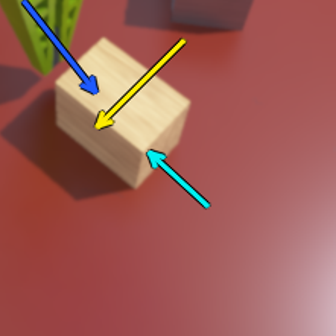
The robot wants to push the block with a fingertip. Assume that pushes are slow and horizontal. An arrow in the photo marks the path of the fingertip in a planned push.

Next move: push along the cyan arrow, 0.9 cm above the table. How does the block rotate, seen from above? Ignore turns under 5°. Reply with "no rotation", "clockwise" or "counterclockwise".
no rotation
